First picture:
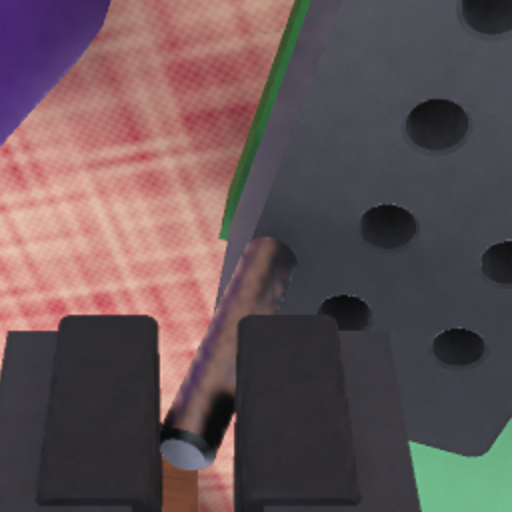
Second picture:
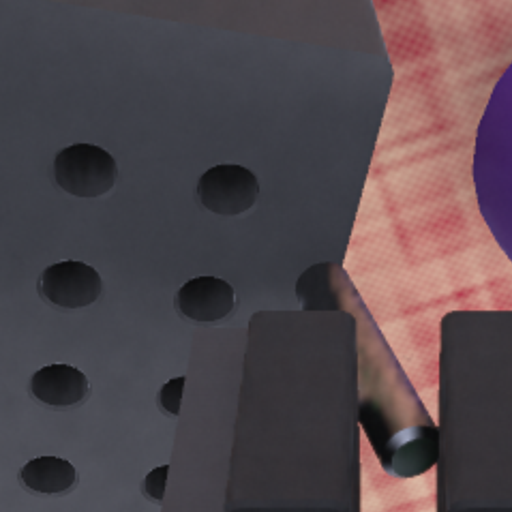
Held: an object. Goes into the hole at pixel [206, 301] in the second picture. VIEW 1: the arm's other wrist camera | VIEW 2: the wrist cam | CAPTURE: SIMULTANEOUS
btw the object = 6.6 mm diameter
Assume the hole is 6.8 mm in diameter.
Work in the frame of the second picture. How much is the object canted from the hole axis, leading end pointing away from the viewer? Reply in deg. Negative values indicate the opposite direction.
3
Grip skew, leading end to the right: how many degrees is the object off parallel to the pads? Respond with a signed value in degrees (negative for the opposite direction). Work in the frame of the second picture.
-19
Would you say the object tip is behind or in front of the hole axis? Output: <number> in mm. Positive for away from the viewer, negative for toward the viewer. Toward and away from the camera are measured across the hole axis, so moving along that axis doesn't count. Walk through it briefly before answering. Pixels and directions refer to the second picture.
The second picture: leading end at [320, 282], hole at [206, 301]
The first picture: leading end at [272, 253], hole at [387, 229]
Let g be the gap along the axis, d the offset away from the second picture's camera, and s the offset to the right in the second picture
s ≈ 13.4 mm
In the second picture it looks -1.7 mm out along the axis: 0.61 g + 0.79 d - 0.06 s = -1.7
In the first picture it looks 3.3 mm out along the axis: 0.63 g - 0.78 d - 0.05 s = 3.3
Solving: g = 2.5 mm, d = -3.1 mm
=> -3.1
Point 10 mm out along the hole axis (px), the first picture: [384, 284]
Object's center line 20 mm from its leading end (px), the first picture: [219, 371]
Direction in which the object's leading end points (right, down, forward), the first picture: [0.33, -0.68, 0.65]
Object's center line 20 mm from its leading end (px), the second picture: [375, 383]
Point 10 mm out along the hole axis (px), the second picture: [208, 356]
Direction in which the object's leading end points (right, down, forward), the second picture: [-0.33, -0.54, 0.77]
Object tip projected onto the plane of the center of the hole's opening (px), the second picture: [318, 269]
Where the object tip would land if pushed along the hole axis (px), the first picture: [274, 240]
